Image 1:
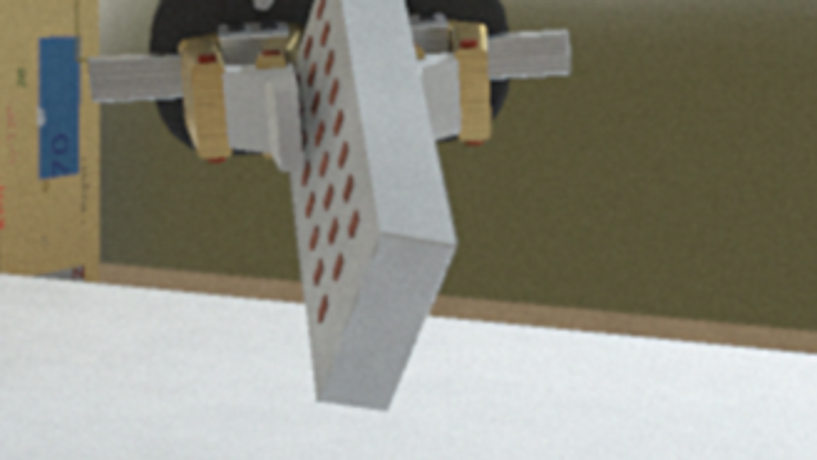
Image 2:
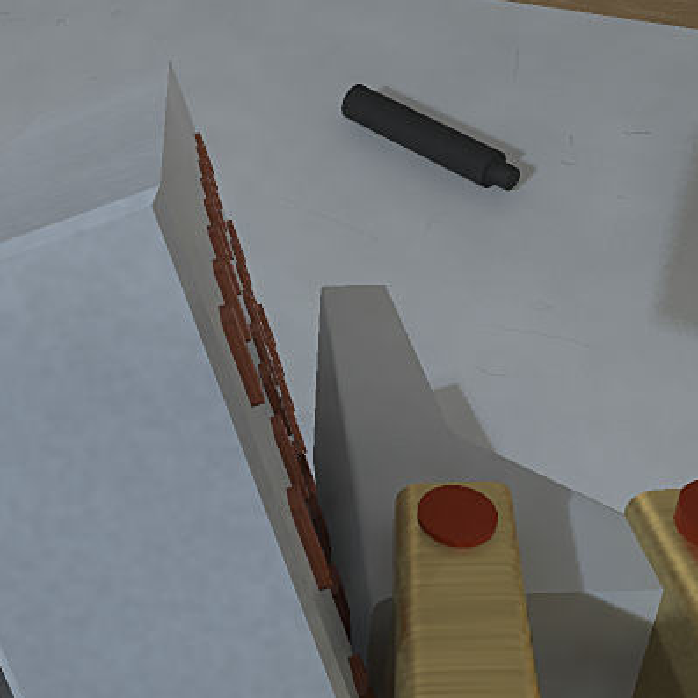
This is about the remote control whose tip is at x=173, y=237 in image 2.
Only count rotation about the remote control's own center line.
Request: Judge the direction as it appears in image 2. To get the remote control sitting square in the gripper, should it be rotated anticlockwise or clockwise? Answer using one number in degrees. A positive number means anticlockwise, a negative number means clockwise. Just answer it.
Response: -18.5

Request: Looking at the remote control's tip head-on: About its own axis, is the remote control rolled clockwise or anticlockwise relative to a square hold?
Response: clockwise
